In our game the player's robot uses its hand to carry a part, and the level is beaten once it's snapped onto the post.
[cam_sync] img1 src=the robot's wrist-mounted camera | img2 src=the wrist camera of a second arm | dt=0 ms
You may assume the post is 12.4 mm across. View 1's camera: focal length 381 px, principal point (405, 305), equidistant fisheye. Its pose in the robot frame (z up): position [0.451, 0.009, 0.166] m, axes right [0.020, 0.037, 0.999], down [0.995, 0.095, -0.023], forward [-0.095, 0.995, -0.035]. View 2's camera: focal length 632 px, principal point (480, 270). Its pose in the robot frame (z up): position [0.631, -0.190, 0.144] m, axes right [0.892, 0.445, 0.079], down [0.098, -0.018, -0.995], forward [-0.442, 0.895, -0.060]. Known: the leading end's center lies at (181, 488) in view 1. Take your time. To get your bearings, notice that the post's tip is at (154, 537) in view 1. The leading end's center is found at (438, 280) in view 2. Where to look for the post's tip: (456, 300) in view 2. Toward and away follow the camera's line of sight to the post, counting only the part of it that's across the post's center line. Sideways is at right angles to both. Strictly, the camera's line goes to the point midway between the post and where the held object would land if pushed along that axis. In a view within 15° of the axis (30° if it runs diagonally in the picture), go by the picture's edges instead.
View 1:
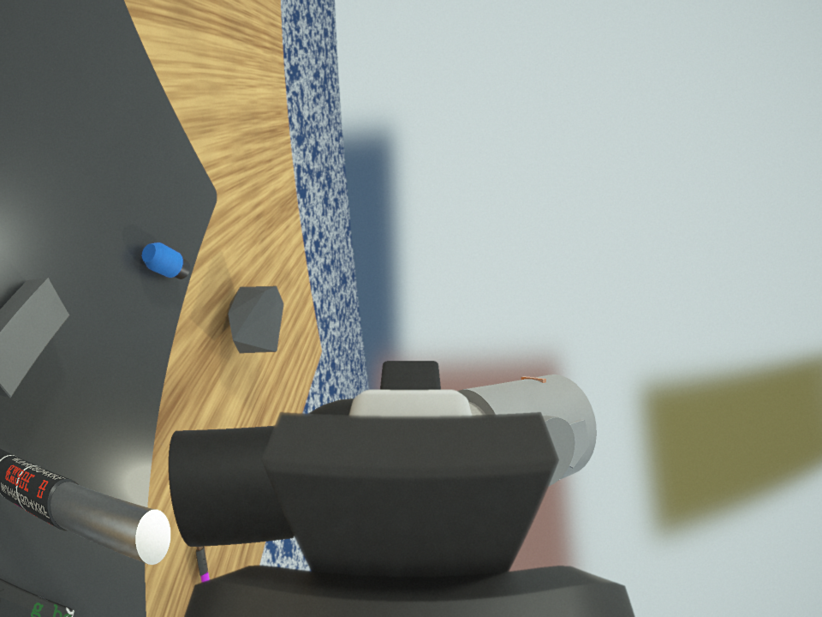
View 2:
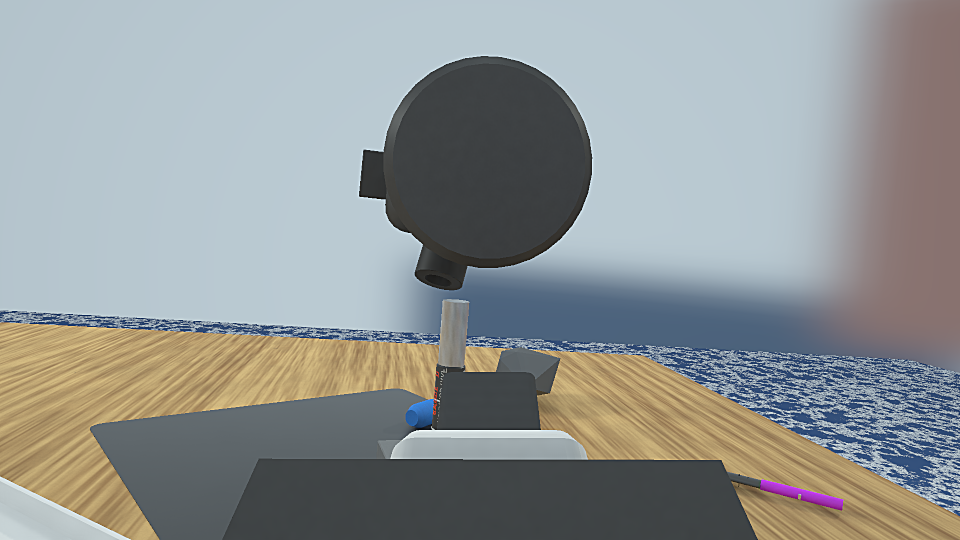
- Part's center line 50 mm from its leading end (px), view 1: (412, 462)
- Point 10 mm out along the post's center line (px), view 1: (191, 548)
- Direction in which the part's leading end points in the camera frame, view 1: [-0.91, 0.02, -0.41]
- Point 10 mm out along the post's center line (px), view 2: (457, 279)
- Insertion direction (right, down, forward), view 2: [-0.08, 1.00, 0.06]
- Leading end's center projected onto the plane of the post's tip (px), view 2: (436, 297)
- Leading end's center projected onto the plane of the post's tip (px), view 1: (151, 481)
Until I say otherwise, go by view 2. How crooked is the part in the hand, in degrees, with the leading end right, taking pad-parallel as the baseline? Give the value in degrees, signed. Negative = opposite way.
-10
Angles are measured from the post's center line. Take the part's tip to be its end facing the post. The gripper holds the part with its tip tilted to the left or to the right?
The tip is tilted to the left.
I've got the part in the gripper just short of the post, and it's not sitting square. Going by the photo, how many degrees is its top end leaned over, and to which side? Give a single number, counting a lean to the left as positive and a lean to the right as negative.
-10°
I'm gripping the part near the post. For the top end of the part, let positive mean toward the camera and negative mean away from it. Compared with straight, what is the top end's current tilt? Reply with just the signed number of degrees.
-24
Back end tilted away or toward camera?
away
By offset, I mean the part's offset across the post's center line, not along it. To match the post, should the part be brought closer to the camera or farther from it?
Closer
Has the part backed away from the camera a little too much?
Yes
